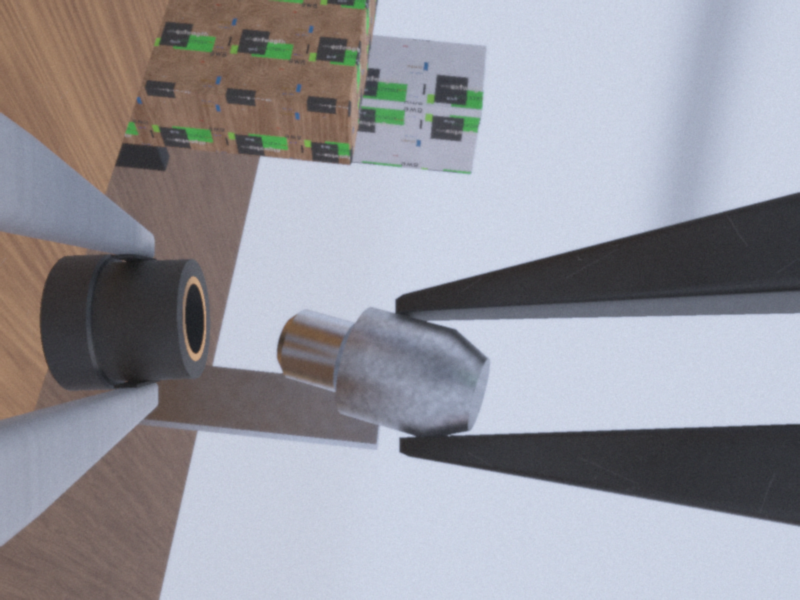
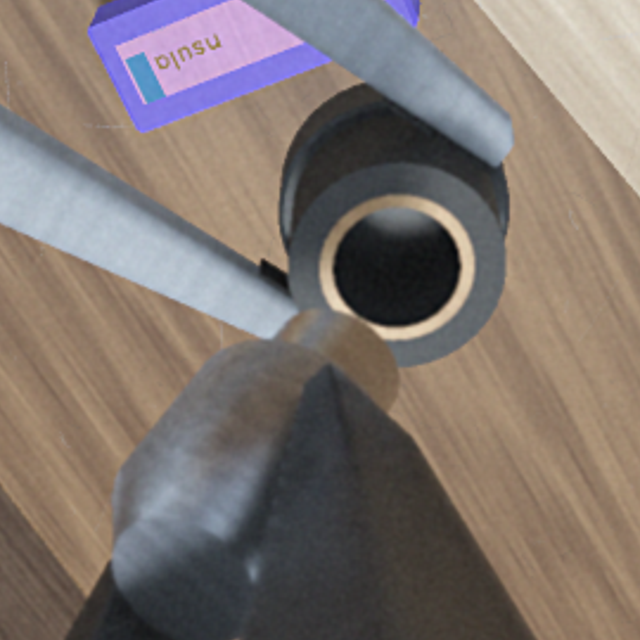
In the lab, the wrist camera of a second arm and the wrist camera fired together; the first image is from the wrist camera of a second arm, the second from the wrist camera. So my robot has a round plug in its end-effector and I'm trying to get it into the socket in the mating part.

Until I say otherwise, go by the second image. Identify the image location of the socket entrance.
(396, 268)
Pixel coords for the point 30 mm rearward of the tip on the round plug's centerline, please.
(216, 537)
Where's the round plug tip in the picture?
(341, 359)
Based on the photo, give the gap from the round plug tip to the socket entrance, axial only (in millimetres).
18 mm
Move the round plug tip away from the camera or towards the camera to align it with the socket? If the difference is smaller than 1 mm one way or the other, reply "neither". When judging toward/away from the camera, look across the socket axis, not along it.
towards
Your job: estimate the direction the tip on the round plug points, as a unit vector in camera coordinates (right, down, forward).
[0.39, -0.59, 0.71]
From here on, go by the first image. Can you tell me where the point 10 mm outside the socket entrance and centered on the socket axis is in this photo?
(247, 316)
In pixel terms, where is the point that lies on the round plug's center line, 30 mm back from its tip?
(442, 384)
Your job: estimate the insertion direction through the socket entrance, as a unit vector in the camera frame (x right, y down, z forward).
[-1.00, 0.04, 0.03]
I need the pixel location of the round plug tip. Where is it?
(287, 340)
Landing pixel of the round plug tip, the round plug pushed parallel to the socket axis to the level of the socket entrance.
(190, 344)
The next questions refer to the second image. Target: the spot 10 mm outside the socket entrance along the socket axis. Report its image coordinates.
(399, 308)
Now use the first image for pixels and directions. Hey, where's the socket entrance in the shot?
(194, 318)
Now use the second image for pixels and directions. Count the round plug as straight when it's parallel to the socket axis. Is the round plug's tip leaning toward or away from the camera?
It's leaning toward the camera.
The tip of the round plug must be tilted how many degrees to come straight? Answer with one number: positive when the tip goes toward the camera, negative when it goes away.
-5°
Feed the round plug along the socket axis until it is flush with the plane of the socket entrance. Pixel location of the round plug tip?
(342, 284)
